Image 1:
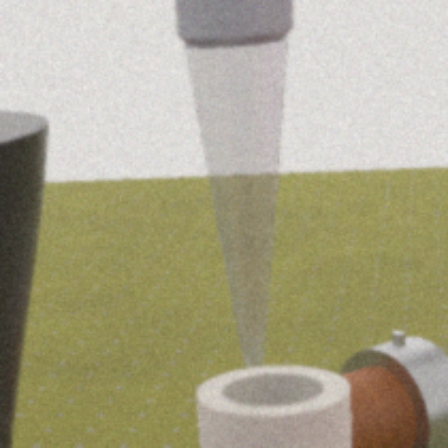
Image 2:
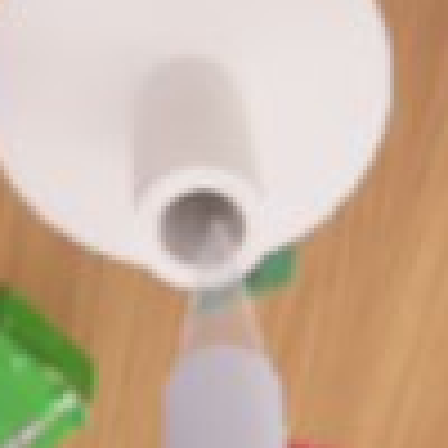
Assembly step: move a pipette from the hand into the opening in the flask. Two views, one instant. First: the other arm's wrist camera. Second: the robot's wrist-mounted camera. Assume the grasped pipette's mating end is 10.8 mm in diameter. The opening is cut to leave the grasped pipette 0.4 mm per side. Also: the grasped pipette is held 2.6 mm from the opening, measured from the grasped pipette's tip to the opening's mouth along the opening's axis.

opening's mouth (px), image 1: (272, 389)
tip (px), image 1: (253, 364)
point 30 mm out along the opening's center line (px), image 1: (261, 118)
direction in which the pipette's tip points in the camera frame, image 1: [0.08, 0.91, 0.40]
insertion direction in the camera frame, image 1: [0.07, 0.93, 0.37]
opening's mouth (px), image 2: (201, 229)
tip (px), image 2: (215, 224)
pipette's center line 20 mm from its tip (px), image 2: (219, 310)
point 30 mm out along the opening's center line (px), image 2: (215, 364)
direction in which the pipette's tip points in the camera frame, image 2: [0.15, -0.54, 0.83]
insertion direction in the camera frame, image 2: [0.11, -0.55, 0.83]
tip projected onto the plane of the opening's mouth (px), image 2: (214, 214)
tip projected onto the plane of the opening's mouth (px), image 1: (254, 385)
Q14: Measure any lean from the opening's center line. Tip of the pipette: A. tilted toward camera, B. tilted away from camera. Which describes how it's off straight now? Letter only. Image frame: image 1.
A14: B
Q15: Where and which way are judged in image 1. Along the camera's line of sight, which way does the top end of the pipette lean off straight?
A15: Toward the camera
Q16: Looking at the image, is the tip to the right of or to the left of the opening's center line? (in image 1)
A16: left
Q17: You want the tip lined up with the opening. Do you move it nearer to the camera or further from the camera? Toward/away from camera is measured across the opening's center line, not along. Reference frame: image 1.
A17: nearer
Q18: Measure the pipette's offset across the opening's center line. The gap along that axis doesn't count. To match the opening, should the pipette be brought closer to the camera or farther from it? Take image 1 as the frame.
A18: Closer
